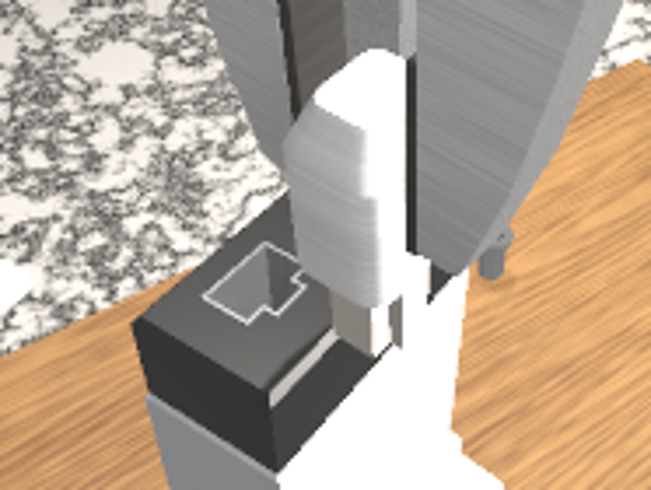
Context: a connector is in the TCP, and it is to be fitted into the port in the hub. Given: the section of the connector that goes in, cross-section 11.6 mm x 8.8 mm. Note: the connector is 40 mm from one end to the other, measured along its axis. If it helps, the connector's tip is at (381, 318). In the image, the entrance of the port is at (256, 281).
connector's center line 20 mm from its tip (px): (377, 217)
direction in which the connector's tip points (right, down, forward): [-0.04, 0.66, 0.75]
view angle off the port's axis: 42.5 degrees
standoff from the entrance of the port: 1 mm
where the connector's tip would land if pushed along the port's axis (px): (381, 325)
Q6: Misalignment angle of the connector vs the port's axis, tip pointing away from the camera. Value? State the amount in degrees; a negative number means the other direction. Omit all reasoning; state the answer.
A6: 3.6
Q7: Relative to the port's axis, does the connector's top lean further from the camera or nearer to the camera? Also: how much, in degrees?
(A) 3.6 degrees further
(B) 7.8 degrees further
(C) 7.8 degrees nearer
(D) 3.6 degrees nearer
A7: D
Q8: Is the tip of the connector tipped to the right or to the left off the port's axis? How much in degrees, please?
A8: right, 2.6 degrees
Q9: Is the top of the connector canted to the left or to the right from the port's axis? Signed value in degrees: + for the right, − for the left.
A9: -2.6
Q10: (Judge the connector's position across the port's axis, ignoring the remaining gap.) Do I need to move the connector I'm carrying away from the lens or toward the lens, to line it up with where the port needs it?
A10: I need to move it away from the lens.
